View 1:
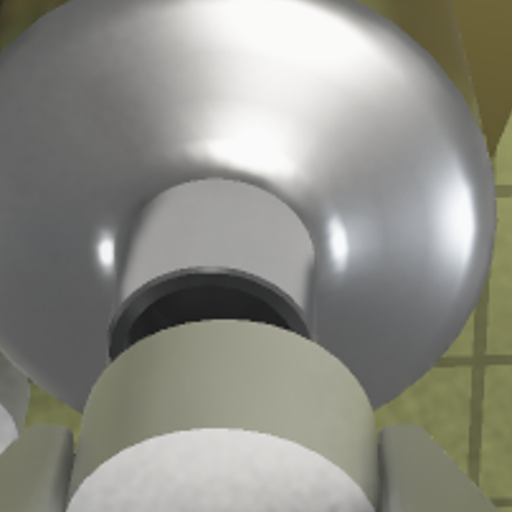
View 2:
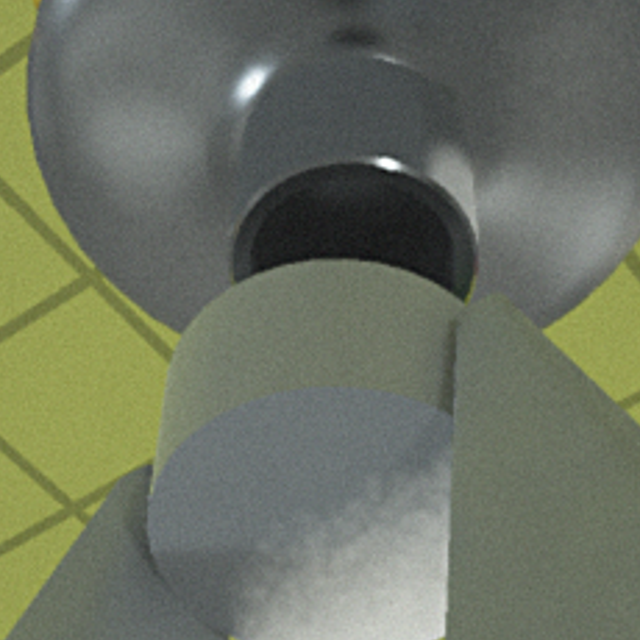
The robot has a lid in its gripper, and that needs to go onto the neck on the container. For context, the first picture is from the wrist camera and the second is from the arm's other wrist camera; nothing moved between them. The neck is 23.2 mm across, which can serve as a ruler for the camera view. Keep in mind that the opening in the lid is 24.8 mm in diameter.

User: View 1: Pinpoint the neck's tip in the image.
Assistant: (211, 358)
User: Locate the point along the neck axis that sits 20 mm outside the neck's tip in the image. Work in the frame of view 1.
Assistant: (203, 479)
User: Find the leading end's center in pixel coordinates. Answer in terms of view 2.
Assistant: (337, 399)
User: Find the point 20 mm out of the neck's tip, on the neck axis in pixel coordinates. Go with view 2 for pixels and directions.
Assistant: (351, 406)
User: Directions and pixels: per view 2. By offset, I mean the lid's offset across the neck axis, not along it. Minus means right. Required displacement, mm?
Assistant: -1.1 mm
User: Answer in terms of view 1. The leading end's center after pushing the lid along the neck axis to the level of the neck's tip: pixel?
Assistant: (233, 346)
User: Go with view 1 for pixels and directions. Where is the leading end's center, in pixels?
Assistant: (229, 439)
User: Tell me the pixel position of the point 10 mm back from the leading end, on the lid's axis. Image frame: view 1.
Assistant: (225, 506)
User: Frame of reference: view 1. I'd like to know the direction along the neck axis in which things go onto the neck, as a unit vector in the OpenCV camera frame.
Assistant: [0.01, -0.63, 0.78]
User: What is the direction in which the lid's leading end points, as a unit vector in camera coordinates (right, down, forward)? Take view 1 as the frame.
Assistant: [0.02, -0.63, 0.78]
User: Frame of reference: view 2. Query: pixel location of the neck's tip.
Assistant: (353, 267)
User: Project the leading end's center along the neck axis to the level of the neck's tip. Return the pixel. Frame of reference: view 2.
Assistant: (340, 291)
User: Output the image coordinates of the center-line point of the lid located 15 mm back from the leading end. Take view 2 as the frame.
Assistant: (336, 520)
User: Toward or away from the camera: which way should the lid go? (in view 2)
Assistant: Toward the camera
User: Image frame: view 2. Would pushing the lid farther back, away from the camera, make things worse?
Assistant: Yes
